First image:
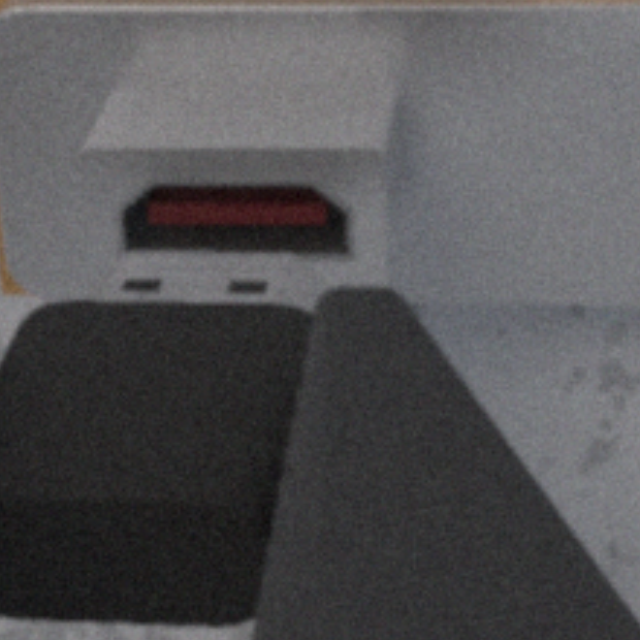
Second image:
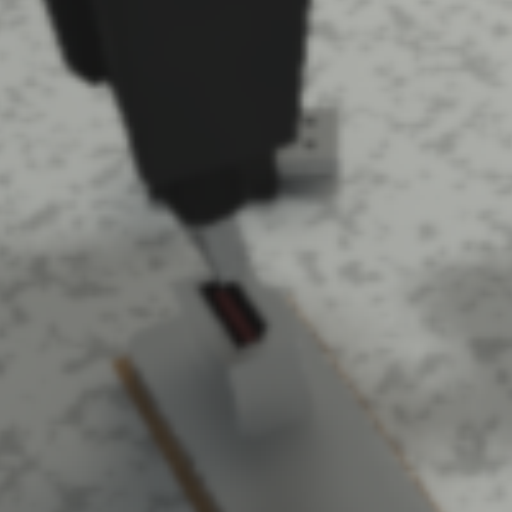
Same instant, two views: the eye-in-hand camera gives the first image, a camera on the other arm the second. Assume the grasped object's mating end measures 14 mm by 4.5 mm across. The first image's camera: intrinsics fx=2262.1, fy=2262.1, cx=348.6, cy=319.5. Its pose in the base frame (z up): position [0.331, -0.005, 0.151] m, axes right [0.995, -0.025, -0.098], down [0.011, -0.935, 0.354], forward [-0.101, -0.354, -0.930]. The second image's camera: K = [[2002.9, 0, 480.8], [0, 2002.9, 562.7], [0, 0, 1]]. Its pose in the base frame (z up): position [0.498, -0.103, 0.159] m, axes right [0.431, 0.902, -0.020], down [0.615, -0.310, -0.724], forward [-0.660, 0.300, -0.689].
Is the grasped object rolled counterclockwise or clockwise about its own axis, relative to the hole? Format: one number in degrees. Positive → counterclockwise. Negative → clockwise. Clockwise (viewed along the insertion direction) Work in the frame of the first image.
1

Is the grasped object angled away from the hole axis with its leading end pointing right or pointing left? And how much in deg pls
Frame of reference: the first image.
1° right

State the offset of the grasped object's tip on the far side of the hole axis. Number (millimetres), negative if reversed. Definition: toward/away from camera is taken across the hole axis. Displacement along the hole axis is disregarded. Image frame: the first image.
0.0

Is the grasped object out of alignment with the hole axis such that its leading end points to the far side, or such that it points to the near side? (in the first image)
near side

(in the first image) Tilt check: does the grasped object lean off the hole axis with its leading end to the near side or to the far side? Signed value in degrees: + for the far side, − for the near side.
-5
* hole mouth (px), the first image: (234, 219)
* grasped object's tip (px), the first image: (212, 283)
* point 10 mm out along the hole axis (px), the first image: (210, 288)
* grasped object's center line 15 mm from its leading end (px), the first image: (159, 423)
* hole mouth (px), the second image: (234, 310)
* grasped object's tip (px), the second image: (218, 248)
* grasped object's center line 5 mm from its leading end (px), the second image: (205, 213)
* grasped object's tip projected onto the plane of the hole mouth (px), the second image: (234, 311)
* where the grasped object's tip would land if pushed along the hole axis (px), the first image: (234, 220)
